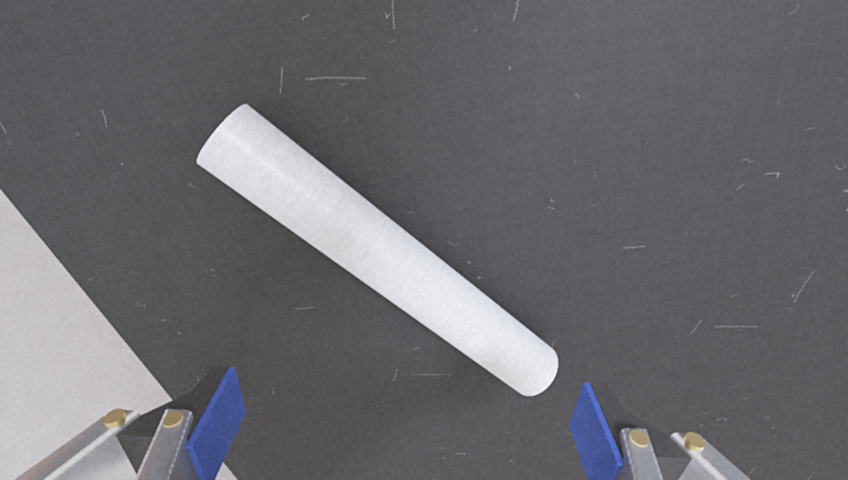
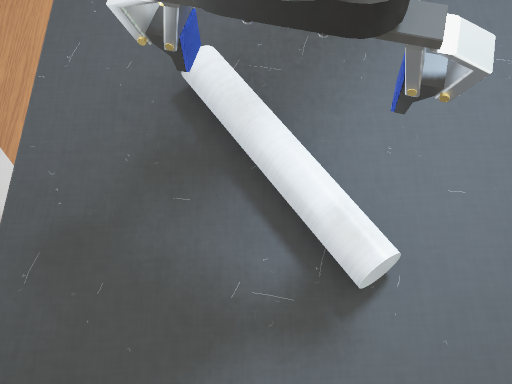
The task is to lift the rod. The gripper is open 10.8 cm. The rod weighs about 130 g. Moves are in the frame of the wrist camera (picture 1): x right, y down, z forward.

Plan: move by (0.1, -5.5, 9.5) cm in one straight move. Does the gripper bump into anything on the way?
Yes

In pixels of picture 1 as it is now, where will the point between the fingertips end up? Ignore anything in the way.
(417, 232)

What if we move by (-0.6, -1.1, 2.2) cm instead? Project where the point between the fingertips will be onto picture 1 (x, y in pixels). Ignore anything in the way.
(395, 345)

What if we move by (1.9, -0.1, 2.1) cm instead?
(462, 372)

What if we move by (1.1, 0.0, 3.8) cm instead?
(440, 361)

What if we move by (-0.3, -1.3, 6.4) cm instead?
(408, 318)

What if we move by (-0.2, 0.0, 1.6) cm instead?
(405, 379)

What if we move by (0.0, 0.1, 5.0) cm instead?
(413, 355)

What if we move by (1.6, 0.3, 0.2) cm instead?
(457, 404)
